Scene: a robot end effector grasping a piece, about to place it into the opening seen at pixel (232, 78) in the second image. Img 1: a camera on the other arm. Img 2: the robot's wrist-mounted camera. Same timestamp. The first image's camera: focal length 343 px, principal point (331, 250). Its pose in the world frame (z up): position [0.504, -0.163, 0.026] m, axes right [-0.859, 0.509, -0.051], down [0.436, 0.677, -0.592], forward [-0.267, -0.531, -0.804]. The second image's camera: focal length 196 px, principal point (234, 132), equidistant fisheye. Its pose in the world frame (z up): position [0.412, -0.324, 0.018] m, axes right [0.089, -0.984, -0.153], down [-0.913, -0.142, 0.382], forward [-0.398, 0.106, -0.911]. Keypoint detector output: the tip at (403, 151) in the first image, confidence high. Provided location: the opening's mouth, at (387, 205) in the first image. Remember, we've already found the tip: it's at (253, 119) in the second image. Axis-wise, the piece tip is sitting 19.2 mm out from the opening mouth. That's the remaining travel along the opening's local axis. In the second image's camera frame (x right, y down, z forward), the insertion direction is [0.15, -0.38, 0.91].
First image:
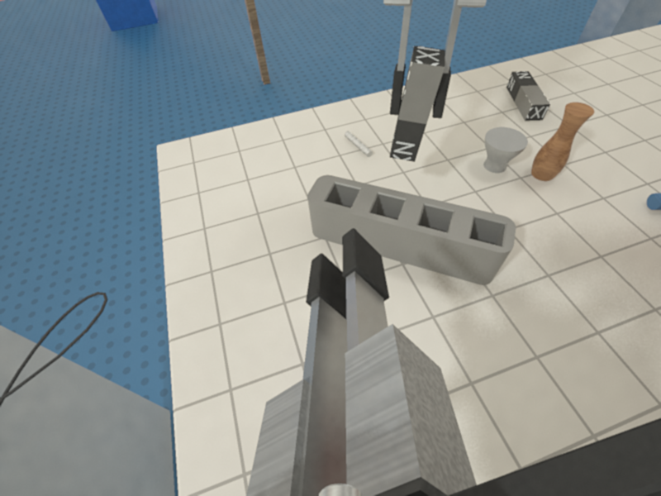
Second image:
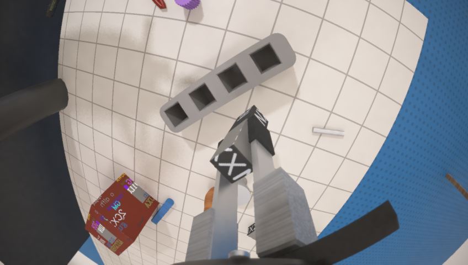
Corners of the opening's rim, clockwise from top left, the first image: (378, 192), (405, 199), (397, 219), (369, 212)
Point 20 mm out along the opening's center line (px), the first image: (390, 185)
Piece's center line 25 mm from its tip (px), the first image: (410, 122)
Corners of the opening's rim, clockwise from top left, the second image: (216, 75), (235, 63), (247, 82), (228, 93)
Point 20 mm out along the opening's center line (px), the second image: (227, 81)
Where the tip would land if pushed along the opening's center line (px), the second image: (254, 112)
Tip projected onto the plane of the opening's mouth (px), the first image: (400, 172)

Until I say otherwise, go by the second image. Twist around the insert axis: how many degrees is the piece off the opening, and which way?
10°, counterclockwise

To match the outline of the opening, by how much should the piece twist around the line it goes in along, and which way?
Clockwise, 10°.

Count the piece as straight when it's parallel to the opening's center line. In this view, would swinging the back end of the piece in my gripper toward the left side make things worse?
Yes

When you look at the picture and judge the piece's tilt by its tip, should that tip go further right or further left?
The tip should go further left.

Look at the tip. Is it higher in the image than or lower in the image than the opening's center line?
Lower

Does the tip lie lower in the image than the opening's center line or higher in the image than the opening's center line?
Lower

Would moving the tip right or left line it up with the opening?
Left

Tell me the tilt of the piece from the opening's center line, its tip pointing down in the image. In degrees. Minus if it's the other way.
-3

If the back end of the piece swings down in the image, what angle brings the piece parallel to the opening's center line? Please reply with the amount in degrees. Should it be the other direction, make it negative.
-3

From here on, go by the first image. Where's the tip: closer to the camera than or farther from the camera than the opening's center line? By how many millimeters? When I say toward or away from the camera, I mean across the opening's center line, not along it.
37 mm farther

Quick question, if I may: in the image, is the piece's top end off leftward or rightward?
It is off 6° rightward.

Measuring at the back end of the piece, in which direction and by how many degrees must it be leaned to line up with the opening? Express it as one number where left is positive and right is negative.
+6°
